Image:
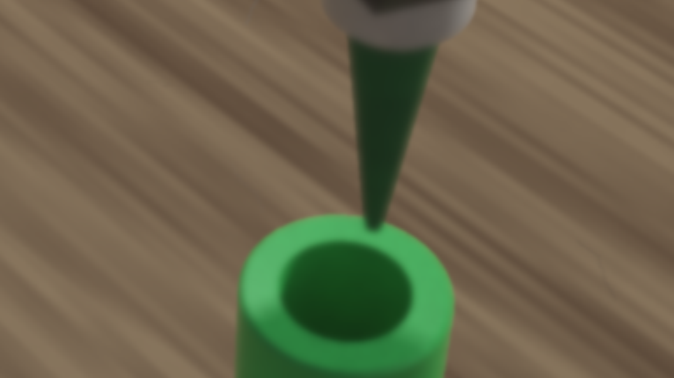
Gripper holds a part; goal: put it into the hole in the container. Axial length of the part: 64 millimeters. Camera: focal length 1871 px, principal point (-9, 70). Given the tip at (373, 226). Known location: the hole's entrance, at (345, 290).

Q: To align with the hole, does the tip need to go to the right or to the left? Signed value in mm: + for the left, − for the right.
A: +1.7

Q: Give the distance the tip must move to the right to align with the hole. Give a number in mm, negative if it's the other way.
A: -1.7
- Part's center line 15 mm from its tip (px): (387, 87)
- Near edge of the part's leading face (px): (372, 232)
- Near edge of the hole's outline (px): (339, 342)
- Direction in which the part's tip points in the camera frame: [0.07, 0.73, 0.68]
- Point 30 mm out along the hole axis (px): (372, 14)
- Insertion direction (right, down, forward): [0.06, 0.73, 0.68]
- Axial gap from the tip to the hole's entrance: 7.9 mm
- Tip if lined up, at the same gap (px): (351, 224)
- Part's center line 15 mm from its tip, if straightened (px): (388, 87)
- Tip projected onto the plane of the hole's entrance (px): (366, 291)
